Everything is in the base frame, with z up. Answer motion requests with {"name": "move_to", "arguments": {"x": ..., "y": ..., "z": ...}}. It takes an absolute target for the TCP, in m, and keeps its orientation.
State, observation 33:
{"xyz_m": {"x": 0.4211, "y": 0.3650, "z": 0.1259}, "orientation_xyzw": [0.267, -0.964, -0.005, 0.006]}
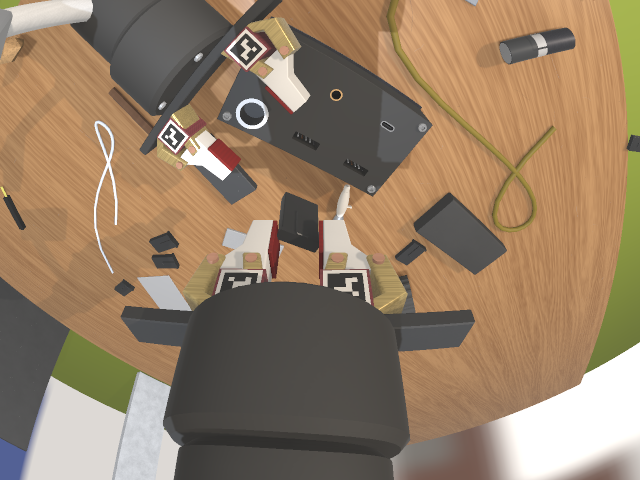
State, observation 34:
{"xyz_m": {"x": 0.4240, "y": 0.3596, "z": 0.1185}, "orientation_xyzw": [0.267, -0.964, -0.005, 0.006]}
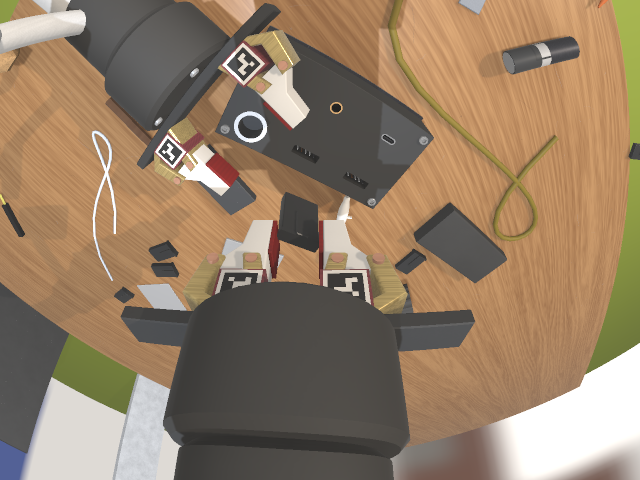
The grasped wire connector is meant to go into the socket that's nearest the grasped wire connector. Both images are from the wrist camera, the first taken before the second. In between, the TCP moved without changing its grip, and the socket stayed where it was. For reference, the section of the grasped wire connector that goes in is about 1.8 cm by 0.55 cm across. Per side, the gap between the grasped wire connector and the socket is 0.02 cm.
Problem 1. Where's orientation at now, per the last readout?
[0.267, -0.964, -0.005, 0.006]
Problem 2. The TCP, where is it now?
{"x": 0.4240, "y": 0.3596, "z": 0.1185}
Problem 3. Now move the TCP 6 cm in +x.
{"name": "move_to", "arguments": {"x": 0.4840, "y": 0.3596, "z": 0.1185}}
